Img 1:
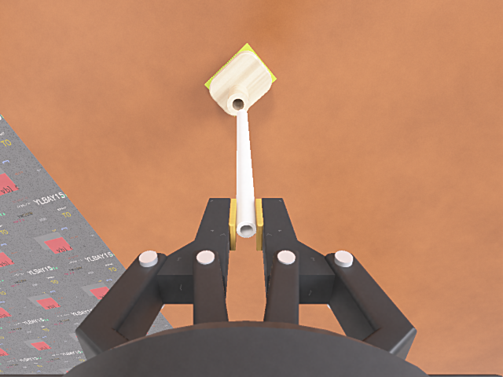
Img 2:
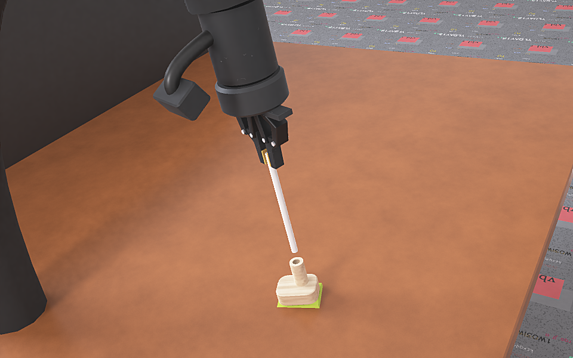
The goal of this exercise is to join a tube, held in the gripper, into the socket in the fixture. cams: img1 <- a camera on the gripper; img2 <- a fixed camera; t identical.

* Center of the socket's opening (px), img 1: [238, 104]
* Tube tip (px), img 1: [242, 114]
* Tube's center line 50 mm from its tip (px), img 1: [243, 142]
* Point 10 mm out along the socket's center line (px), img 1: [237, 108]
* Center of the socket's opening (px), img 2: [296, 261]
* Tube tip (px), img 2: [294, 251]
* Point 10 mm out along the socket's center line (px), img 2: [294, 254]
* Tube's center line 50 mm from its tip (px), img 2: [285, 214]
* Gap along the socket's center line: 11.6 mm
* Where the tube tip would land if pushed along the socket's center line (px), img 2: [297, 258]
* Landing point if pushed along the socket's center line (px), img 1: [242, 109]
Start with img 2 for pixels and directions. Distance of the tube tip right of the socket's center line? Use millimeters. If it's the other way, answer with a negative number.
1.7
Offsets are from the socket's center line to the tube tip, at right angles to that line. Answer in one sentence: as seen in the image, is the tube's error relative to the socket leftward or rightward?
Its error is rightward.
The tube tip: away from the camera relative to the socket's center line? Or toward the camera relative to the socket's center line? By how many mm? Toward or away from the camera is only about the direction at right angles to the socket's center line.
Away, 4.3 mm
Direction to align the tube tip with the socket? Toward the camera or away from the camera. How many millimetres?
Toward, 4.3 mm
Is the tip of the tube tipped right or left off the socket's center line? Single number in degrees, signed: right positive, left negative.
0
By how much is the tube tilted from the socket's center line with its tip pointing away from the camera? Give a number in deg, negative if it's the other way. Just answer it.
-1
